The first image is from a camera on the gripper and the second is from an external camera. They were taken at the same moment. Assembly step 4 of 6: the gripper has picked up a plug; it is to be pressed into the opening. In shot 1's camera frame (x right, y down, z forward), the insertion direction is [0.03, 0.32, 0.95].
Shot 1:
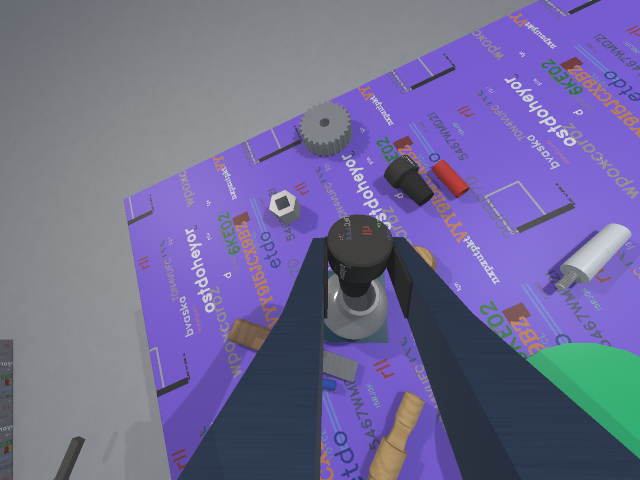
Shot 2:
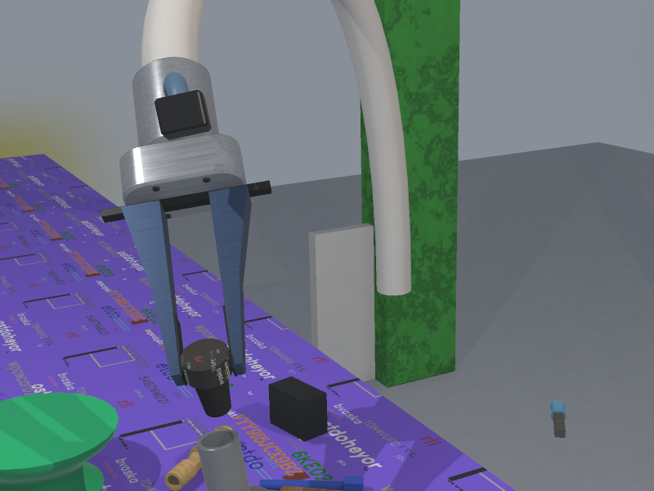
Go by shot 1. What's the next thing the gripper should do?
Tilt the plug's rear end 18° toward the bottom of the picture, pivoting on its tip. Shift the plug 5 mm right and 3 mm toward the bottom of the picture. Then push it straight in.
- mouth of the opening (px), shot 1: (359, 294)
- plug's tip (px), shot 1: (354, 283)
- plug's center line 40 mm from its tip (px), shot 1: (359, 245)
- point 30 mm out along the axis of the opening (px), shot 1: (364, 287)
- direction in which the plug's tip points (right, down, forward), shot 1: [0.04, 0.59, 0.81]
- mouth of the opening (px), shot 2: (217, 439)
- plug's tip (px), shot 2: (218, 407)
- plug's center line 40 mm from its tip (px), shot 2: (205, 361)
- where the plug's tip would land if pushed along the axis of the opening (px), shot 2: (225, 440)
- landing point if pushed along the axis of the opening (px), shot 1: (351, 289)
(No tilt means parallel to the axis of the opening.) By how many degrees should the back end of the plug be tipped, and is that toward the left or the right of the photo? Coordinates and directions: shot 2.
2°, toward the right.
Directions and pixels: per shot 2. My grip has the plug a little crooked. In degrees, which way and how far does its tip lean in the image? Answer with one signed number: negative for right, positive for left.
-2°
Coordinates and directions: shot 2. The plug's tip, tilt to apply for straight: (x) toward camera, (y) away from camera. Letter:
x
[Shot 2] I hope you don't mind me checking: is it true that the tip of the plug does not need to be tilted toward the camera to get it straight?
No
